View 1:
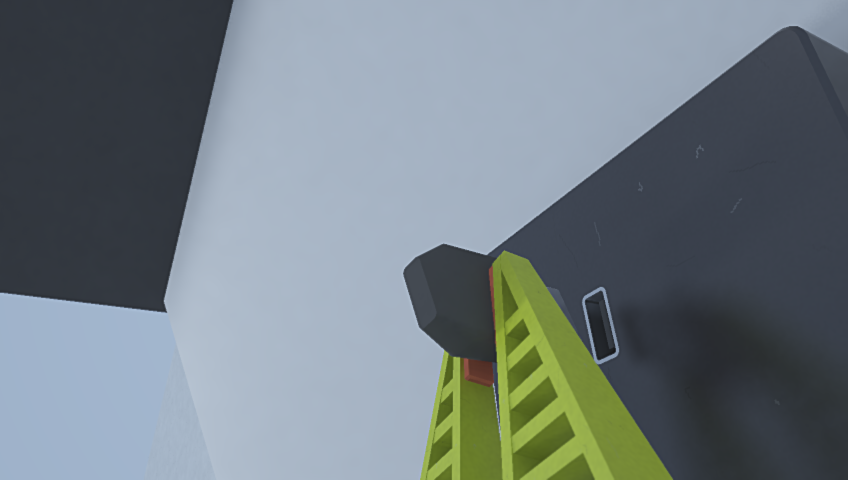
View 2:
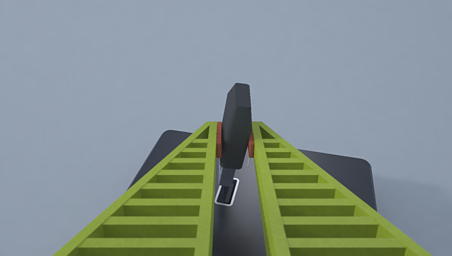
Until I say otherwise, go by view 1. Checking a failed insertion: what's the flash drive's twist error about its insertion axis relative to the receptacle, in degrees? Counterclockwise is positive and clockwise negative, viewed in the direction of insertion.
13°

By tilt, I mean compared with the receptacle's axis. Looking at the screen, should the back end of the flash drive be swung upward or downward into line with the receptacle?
downward

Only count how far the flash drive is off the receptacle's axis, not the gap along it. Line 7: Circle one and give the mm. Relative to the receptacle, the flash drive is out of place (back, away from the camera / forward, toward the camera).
Back, away from the camera, 1 mm

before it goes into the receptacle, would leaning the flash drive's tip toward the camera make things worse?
no

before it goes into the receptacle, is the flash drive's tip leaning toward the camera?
no

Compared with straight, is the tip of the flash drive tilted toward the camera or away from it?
The tip is tilted 9° away from the camera.
